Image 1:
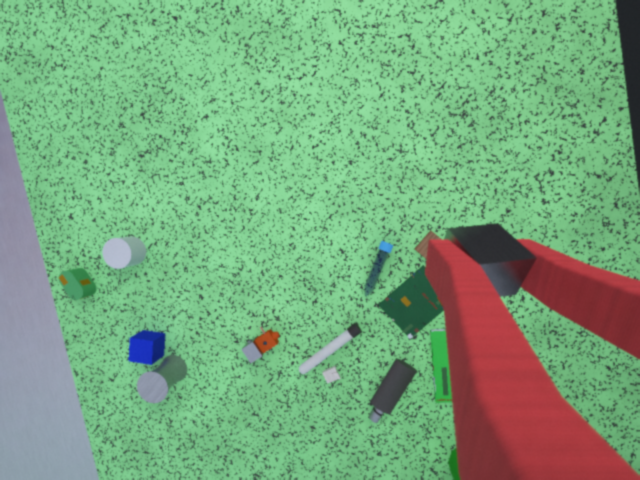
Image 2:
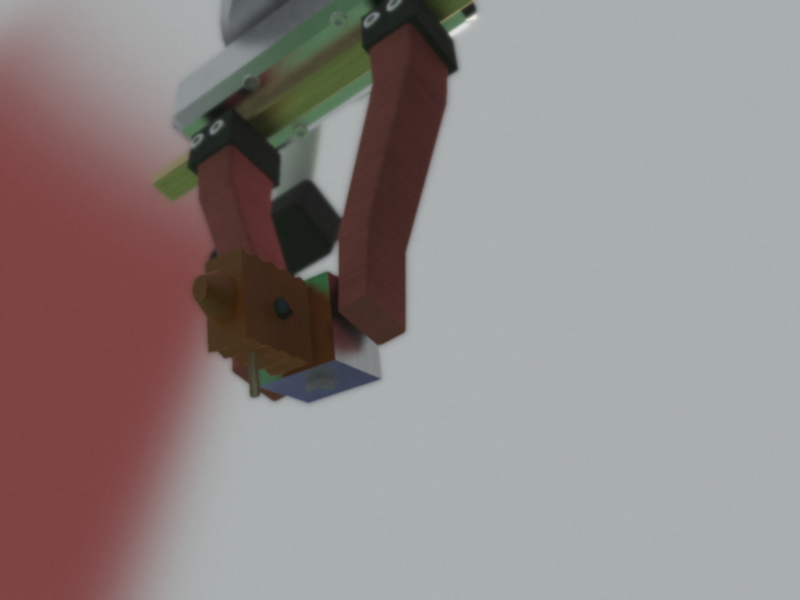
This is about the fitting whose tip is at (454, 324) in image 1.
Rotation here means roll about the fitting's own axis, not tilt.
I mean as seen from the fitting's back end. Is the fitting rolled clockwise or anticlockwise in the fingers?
Anticlockwise
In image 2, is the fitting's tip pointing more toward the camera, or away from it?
Toward
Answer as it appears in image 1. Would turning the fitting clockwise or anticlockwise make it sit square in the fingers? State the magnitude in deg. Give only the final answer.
8.9 deg clockwise
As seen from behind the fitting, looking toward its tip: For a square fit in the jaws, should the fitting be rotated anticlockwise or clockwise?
Clockwise
